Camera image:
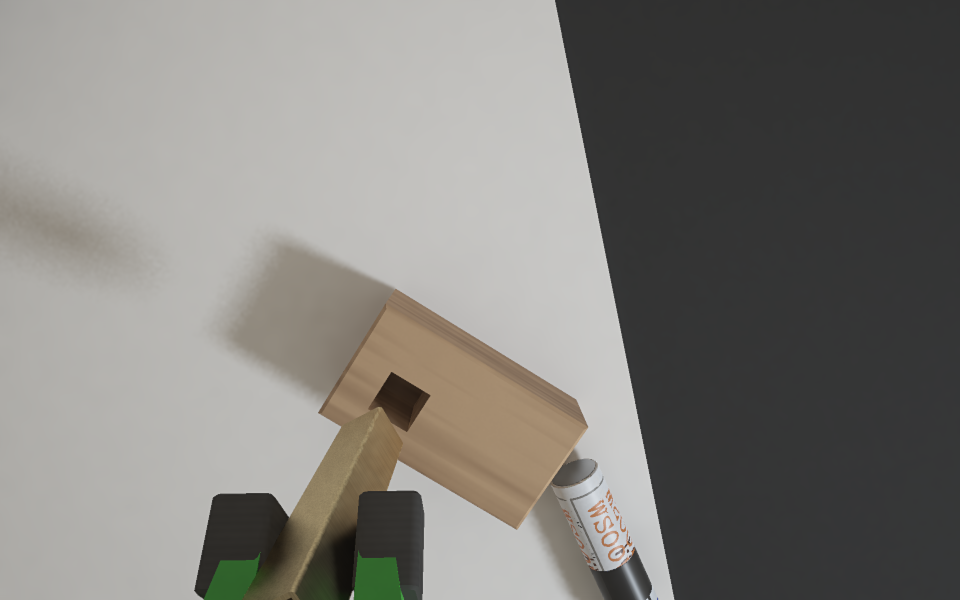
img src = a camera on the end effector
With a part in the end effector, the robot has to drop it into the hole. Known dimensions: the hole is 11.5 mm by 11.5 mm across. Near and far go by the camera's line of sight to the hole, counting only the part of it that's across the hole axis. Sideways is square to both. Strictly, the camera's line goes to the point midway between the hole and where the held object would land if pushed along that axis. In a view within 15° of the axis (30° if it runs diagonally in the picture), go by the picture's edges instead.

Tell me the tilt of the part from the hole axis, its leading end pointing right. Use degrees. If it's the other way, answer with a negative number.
+2
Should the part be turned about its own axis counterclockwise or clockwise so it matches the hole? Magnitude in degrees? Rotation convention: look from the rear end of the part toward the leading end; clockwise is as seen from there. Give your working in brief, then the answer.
Across its leading end, its midline runs from [360, 415] to [384, 454]
Matched to the hole, that would run from [352, 423] to [392, 447]
So it's rolled about 29° clockwise
=> Counterclockwise, 29°
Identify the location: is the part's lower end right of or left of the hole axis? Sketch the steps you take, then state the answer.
Leading end at [372, 435], hole at [399, 402]
Gap along the axis ≈ 26.4 mm
Pushed straight in, it lands at [388, 395]
Its miss has a component of 12.8 px left
Scale that way ≈ 4.02 px/mm
Offset = 12.8 / 4.02 = 3.2 mm
=> Left
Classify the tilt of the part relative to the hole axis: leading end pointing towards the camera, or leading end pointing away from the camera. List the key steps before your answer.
Leading end at [372, 435]
50 mm back along its center line: [304, 584]
If it were straight, that would be at [319, 569]
The difference has a component of 19.3 px away from the camera
At about 6.44 px/mm, that's 19.3 / 6.44 = 3.0 mm
Its rear end leans asin(3.0 / 50) = 3° that way, so its leading end points towards the camera
=> Towards
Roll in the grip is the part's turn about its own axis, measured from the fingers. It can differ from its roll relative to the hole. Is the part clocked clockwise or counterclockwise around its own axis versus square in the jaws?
Counterclockwise
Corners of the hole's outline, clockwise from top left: [391, 371], [430, 395], [406, 432], [367, 409]
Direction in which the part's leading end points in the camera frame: [0.05, -0.22, 0.97]
